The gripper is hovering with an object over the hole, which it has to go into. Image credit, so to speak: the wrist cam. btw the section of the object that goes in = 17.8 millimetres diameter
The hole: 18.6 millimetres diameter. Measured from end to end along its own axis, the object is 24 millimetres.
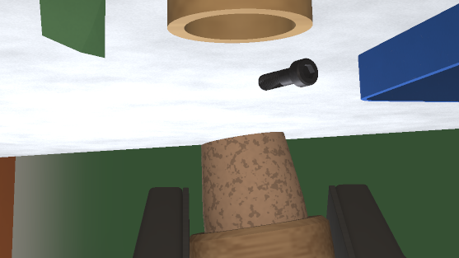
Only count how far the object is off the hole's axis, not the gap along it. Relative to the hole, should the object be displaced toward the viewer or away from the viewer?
Toward the viewer
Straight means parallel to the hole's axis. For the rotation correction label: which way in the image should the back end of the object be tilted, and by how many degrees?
Left, 8°
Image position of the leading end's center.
(242, 139)
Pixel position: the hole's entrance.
(239, 27)
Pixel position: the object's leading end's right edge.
(283, 132)
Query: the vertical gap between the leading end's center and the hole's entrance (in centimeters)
1.74 cm
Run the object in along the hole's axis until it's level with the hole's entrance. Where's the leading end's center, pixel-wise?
(239, 43)
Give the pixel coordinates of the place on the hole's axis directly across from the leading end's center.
(242, 132)
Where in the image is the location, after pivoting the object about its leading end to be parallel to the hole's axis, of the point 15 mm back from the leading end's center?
(245, 226)
